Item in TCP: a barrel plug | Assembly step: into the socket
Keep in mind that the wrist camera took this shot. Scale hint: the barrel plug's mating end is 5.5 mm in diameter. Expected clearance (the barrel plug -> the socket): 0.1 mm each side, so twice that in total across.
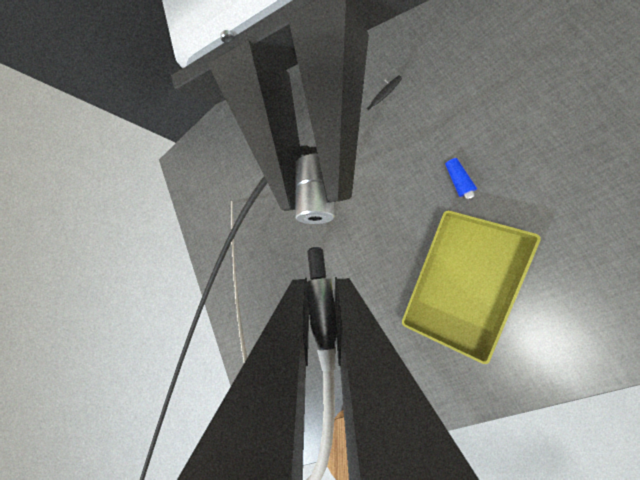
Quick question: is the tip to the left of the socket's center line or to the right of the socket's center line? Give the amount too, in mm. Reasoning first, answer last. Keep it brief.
Tip at (314, 248), socket at (315, 218)
Gap along the axis ≈ 13.5 mm
Pushed straight in, it lands at (314, 210)
Its miss has a component of 0.8 px left
Scale that way ≈ 2.69 px/mm
Offset = 0.8 / 2.69 = 0.3 mm
Answer: left, 0.3 mm
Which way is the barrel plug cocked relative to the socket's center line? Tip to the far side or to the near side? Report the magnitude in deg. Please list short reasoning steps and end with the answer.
If it were straight, the barrel plug would be seen about 78° from end-on
It's seen about 78° from end-on
Its tail end leans 78 - 78 = 0°
Answer: 0 degrees
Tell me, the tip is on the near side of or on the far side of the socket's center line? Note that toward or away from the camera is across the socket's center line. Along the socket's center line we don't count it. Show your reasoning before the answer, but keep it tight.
Tip at (314, 248), socket at (315, 218)
Gap along the axis ≈ 13.5 mm
Pushed straight in, it lands at (314, 210)
Its miss has a component of 7.7 px to the near side
Scale that way ≈ 0.9 px/mm
Offset = 7.7 / 0.9 = 8.6 mm
Answer: near side
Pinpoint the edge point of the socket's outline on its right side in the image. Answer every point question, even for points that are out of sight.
(322, 218)
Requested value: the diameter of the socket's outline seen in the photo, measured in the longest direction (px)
15 px
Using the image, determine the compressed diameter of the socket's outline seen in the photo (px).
5 px
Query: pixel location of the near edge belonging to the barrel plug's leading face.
(314, 246)
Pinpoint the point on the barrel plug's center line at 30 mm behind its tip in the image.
(325, 341)
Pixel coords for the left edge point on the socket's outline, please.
(307, 218)
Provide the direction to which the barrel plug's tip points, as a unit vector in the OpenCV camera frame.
[-0.11, -0.96, 0.25]
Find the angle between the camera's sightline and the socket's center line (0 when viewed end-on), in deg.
71 degrees
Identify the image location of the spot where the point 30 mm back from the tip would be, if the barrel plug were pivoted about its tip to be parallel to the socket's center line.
(316, 341)
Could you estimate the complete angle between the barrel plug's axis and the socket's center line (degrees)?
5 degrees
